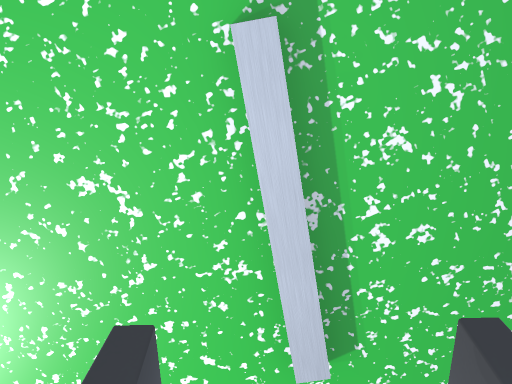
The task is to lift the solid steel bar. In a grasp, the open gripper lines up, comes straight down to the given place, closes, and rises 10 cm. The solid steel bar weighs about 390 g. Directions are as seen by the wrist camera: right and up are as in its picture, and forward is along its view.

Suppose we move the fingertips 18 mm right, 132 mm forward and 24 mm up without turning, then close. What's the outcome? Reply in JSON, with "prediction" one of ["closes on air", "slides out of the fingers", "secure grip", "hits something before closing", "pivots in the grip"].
{"prediction": "secure grip"}

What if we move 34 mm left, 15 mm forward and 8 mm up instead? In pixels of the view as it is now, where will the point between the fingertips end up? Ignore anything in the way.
(165, 307)

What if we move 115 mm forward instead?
(279, 271)

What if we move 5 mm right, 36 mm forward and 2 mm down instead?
(309, 323)

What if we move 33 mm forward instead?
(293, 319)

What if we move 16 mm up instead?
(305, 287)

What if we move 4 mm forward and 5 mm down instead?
(303, 376)
